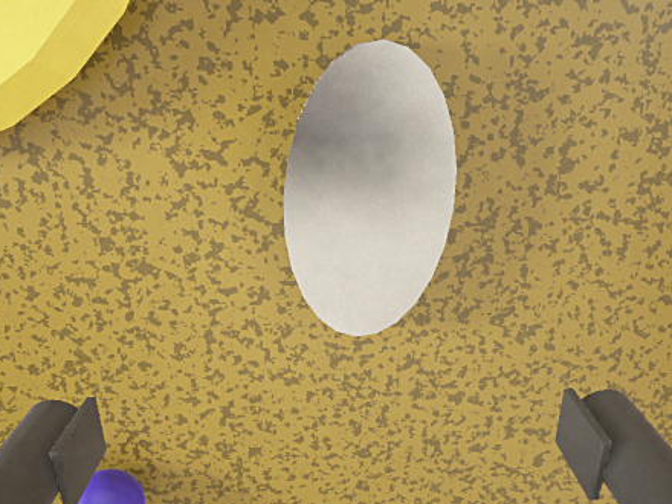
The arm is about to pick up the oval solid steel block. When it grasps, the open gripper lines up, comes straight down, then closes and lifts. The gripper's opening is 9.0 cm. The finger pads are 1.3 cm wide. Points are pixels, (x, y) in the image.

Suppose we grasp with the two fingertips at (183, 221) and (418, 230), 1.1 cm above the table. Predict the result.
A finger hits the oval solid steel block on the way in.
